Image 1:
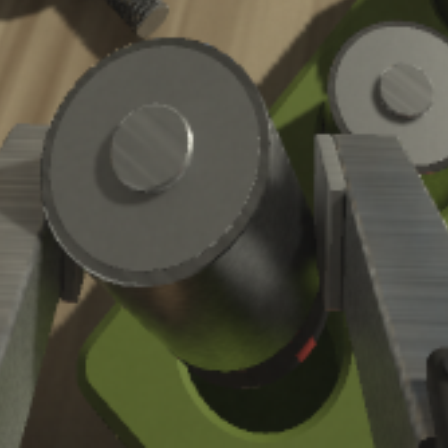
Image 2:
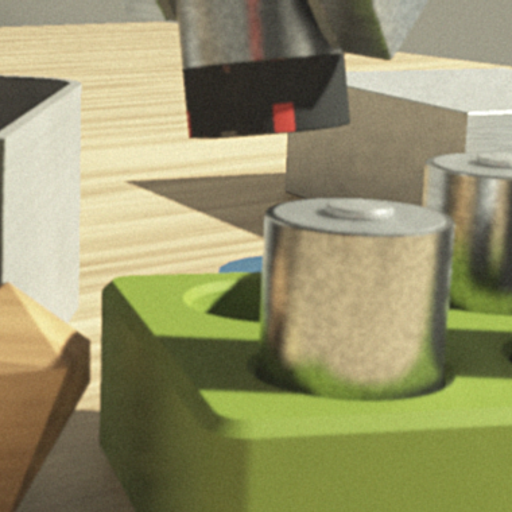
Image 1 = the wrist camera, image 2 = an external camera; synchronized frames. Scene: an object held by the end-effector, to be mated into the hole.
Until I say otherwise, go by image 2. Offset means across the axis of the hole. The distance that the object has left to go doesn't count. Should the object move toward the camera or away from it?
toward

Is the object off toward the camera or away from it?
away

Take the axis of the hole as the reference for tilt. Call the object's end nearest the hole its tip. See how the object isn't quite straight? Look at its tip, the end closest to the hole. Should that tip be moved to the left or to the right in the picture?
Left

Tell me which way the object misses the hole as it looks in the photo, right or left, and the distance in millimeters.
Left, 1.7 millimeters

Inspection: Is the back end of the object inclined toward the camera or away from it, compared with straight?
The back end is inclined 6° away from the camera.
